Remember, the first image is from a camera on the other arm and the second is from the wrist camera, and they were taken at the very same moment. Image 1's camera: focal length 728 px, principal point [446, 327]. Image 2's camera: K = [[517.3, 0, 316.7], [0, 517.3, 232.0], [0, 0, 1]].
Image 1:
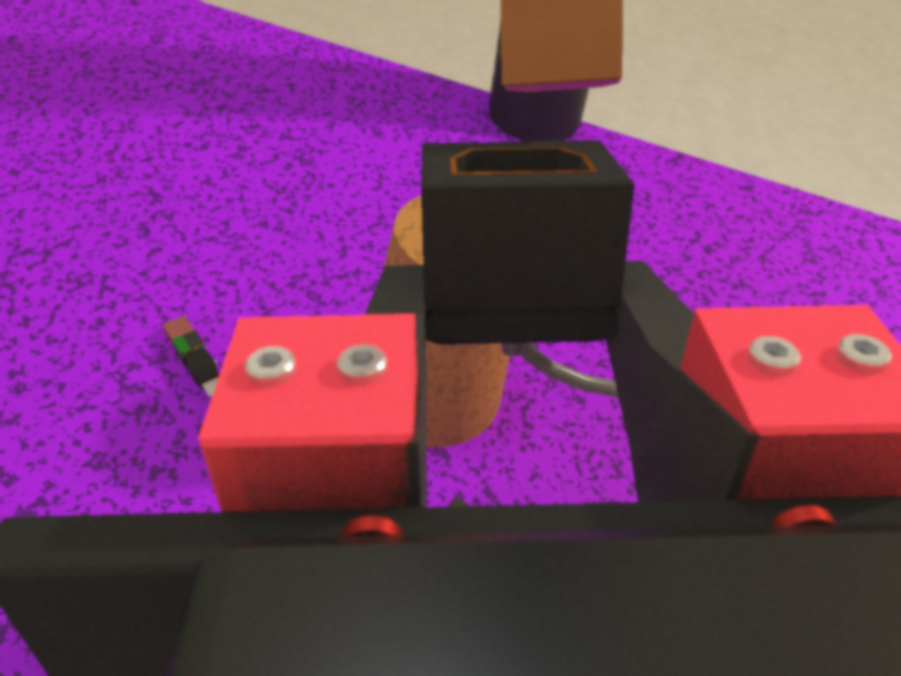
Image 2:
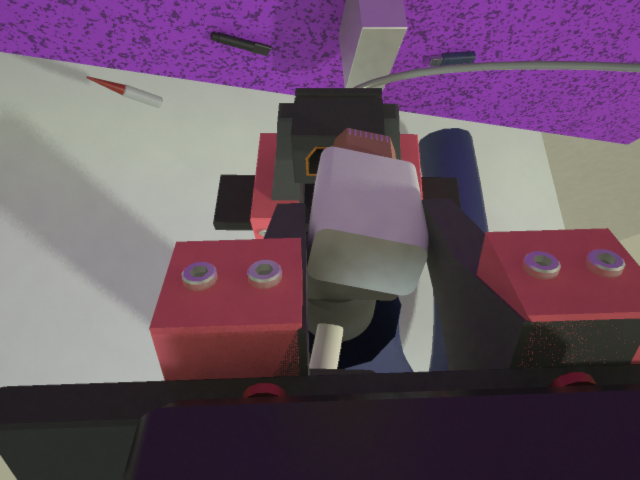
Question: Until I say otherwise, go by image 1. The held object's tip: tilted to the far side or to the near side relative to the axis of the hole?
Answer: Near side

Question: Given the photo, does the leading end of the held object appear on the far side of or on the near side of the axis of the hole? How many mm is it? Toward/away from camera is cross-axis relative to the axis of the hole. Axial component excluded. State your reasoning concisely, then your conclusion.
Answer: Image 1: tip at [562, 86], hole at [519, 160]
Image 2: tip at [364, 148], hole at [337, 161]
Let g be the gap along the axis, d the offset away from image 1's camera, and s the offset to the right in image 1
s ≈ 5.4 mm
In image 1 it looks 10.4 mm out along the axis: 0.96 g + 0.28 d - 0.01 s = 10.4
In image 2 it looks -3.7 mm out along the axis: 0.7 g - 0.71 d + 0.1 s = -3.7
Solving: g = 7.1 mm, d = 13.0 mm
=> 13.0 mm to the far side

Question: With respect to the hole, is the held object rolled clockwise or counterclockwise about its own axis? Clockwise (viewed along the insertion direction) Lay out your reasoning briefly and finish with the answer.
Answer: Across its tip, its midline runs from [505, 89] to [620, 82]
Matched to the hole, that would run from [505, 88] to [618, 84]
So it's rolled about 11° clockwise
=> Clockwise

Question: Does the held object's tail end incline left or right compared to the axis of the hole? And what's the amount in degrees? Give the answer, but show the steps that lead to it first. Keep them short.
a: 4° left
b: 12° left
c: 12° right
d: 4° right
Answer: Tip at [562, 86]
10 mm back along its center line: [561, 12]
If it were straight, that would be at [567, 11]
The difference has a component of 4.8 px left
At about 7.25 px/mm, that's 4.8 / 7.25 = 0.7 mm
Its tail end leans asin(0.7 / 10) = 4° that way, so its tip points right
=> a
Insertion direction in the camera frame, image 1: [0.01, 0.87, 0.49]
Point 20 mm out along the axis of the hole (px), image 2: [336, 213]
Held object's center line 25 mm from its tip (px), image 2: [365, 195]
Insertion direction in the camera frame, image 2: [0.04, -0.79, 0.62]
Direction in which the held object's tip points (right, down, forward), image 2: [0.07, -0.57, 0.82]
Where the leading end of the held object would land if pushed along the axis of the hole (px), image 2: [363, 130]
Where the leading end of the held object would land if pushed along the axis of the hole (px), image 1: [559, 135]

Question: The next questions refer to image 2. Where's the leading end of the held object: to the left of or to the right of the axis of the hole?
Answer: Right
